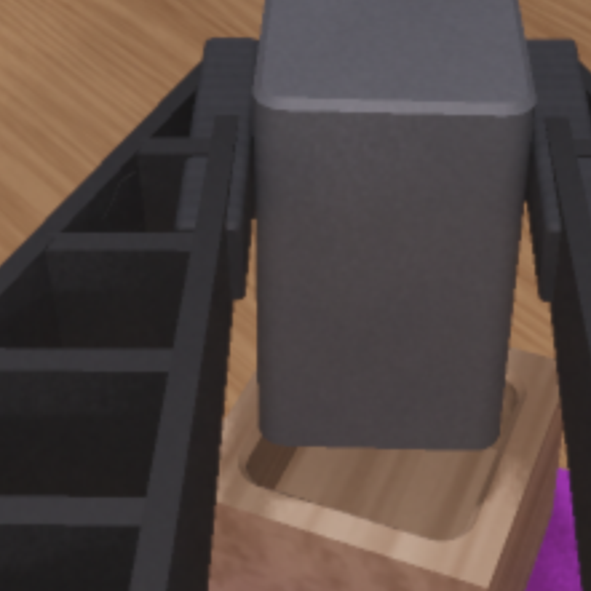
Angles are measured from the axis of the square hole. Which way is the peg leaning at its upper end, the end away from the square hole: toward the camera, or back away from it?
Back away from it
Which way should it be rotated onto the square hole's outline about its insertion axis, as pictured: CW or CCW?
CW
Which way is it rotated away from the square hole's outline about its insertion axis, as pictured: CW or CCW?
CCW
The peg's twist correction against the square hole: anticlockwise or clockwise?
The twist correction is clockwise.
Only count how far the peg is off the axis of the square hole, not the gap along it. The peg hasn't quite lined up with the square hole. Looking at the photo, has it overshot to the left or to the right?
It has overshot to the left.
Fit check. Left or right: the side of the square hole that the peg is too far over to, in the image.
Left
